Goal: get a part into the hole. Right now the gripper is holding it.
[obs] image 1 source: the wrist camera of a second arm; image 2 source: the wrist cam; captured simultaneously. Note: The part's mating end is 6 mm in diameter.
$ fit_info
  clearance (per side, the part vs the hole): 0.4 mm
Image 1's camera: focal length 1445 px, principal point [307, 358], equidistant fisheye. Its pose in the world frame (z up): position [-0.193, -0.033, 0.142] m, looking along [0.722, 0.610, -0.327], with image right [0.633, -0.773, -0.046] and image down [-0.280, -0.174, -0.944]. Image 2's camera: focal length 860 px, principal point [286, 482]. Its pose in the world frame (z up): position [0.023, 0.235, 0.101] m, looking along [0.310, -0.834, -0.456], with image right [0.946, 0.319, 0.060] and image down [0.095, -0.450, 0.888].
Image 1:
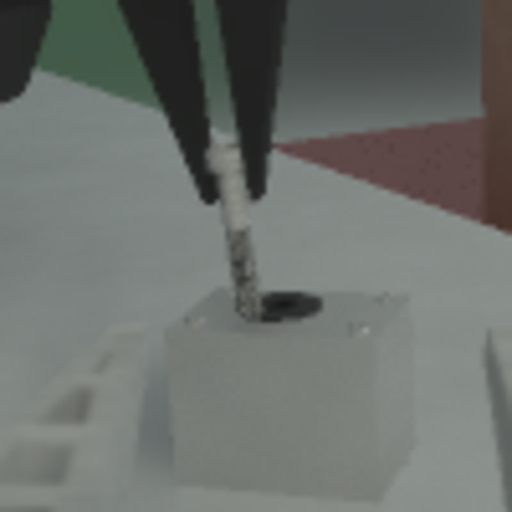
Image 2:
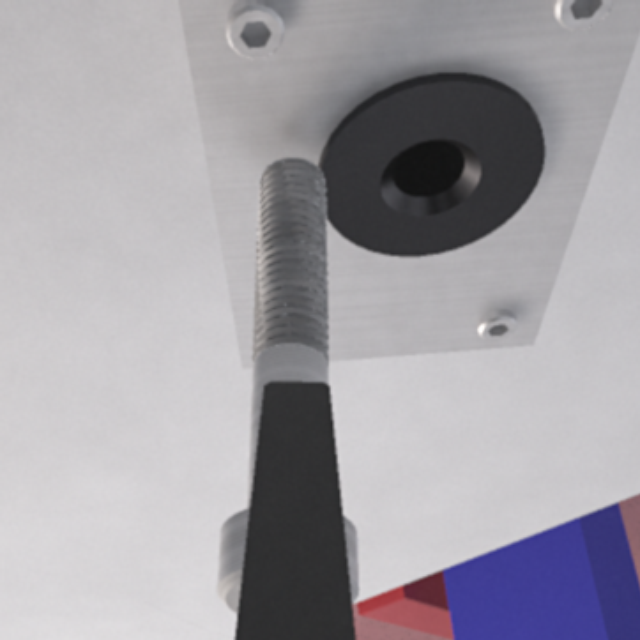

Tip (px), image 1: [250, 312]
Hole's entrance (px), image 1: [279, 304]
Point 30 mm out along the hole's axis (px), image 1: [272, 182]
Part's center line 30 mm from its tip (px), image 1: [231, 188]
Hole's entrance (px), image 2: [430, 179]
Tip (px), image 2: [292, 182]
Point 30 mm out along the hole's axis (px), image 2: [484, 466]
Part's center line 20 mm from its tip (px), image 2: [290, 360]
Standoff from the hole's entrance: 1.8 mm
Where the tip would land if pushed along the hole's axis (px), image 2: [291, 168]
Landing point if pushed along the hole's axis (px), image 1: [250, 319]

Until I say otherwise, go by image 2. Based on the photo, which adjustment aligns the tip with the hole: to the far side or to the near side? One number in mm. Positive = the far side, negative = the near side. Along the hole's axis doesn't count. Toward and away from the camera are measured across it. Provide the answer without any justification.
4.3

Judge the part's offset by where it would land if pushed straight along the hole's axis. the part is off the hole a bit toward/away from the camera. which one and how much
toward, 4.3 mm

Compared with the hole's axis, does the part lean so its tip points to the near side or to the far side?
Far side

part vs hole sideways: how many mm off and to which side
12.2 mm, left

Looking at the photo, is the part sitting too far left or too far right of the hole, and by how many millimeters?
Too far left, 12.2 mm

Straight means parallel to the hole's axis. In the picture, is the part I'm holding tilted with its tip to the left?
No

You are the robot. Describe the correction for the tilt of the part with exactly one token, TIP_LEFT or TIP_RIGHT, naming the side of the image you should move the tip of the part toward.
TIP_LEFT

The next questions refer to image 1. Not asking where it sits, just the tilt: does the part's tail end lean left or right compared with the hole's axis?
Left

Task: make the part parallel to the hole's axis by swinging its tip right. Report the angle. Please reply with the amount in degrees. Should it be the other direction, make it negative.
-5
